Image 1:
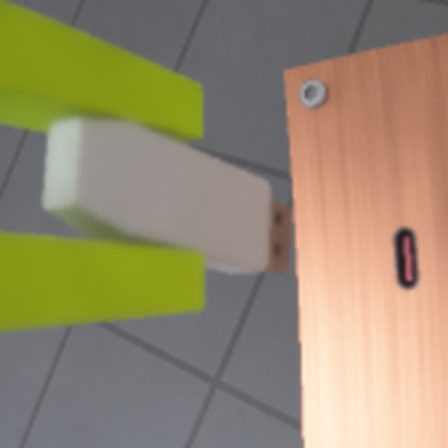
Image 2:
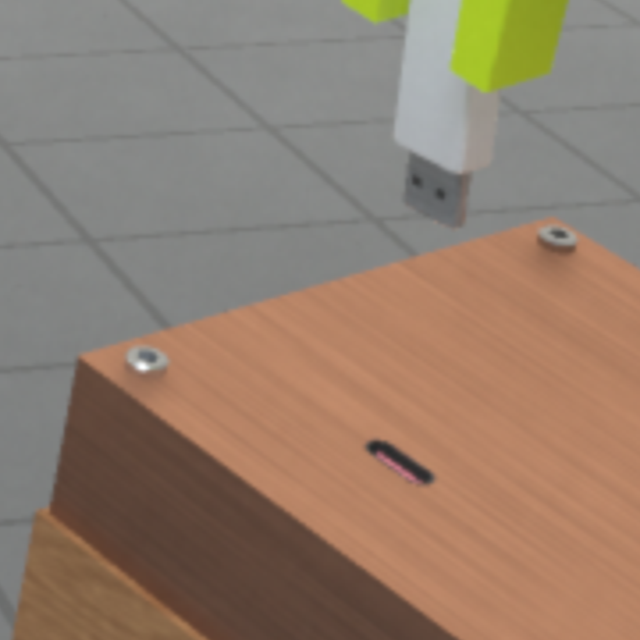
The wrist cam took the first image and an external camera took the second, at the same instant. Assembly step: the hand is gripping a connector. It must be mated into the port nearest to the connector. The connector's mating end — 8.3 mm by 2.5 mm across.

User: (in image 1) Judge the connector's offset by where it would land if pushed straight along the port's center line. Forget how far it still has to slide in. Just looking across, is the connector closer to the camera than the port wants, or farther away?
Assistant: farther away
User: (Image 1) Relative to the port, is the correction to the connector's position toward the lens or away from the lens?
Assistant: Toward the lens
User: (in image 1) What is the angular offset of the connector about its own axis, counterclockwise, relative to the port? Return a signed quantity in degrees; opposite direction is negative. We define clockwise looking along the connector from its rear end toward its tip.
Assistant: -3
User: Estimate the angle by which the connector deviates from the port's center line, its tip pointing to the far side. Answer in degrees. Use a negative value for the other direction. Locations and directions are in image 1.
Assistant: -3
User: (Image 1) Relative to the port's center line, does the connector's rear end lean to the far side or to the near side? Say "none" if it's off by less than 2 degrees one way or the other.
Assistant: Far side
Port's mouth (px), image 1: [406, 258]
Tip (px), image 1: [282, 239]
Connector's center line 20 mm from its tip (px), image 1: [180, 203]
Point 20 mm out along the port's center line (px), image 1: [353, 246]
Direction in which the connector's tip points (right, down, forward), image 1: [0.66, 0.09, 0.74]
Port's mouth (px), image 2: [399, 462]
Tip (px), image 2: [433, 214]
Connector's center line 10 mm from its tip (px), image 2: [444, 127]
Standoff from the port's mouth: 32 mm
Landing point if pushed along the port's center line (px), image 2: [374, 470]
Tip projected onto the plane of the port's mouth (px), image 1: [382, 260]
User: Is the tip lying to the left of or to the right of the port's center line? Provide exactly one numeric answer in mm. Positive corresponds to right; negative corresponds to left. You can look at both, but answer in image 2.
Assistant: -2
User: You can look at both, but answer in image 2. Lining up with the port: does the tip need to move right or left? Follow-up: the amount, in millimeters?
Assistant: 2 mm right
